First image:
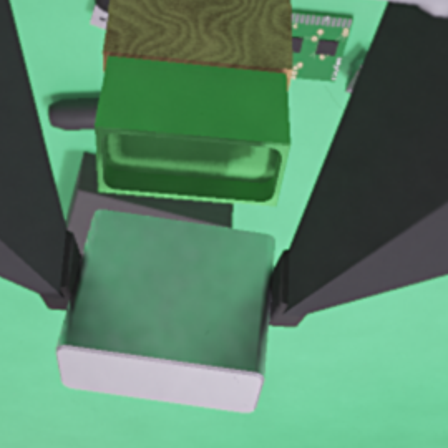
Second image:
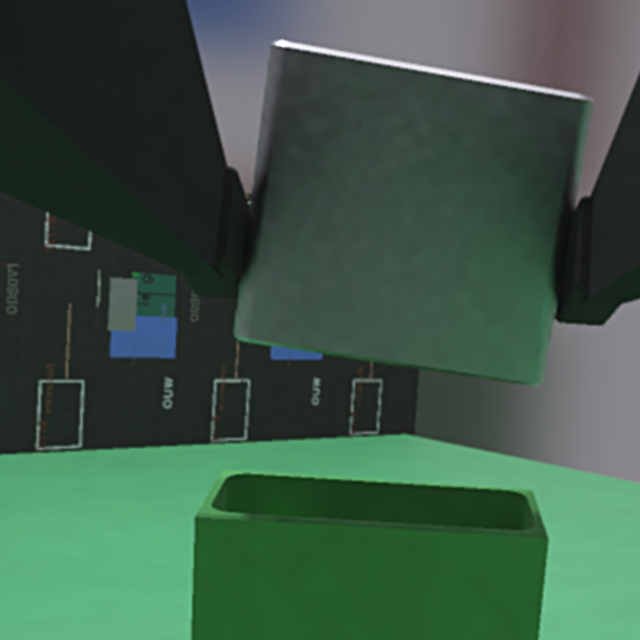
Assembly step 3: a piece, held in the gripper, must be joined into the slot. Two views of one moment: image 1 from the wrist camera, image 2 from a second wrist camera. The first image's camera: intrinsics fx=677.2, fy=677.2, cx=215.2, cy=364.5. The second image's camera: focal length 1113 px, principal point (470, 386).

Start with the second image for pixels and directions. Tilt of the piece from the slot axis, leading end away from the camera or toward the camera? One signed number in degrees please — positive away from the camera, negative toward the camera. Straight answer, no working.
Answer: 0

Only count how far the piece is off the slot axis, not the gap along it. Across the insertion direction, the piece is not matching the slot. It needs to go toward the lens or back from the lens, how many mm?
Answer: Toward the lens, 5.4 mm.

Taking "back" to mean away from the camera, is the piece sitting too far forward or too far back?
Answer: too far back

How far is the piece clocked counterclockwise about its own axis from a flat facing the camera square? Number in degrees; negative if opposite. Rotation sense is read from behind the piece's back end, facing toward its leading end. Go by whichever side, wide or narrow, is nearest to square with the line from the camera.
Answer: 0

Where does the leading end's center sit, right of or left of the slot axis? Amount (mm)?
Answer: 0.5 mm right

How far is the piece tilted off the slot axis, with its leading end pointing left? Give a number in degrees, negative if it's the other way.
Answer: 5

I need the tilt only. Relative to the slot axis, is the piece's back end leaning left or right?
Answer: Right

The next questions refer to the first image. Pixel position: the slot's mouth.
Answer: (190, 169)

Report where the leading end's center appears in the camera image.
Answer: (183, 244)

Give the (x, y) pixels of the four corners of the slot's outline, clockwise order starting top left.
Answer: (100, 132), (284, 149), (272, 203), (103, 188)

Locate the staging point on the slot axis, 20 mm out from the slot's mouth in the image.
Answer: (187, 227)

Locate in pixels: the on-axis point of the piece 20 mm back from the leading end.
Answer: (172, 309)

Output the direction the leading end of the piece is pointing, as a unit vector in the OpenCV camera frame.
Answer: [0.11, -0.83, 0.54]

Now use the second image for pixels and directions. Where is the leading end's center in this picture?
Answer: (390, 353)

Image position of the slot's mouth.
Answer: (376, 500)

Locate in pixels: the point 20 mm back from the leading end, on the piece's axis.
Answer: (411, 215)

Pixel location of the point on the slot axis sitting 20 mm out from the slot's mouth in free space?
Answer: (385, 364)

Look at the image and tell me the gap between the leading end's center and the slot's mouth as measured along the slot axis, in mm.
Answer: 20.5

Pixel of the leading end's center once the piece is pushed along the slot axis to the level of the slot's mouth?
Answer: (381, 489)

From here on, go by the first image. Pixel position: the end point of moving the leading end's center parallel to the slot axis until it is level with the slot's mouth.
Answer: (187, 185)
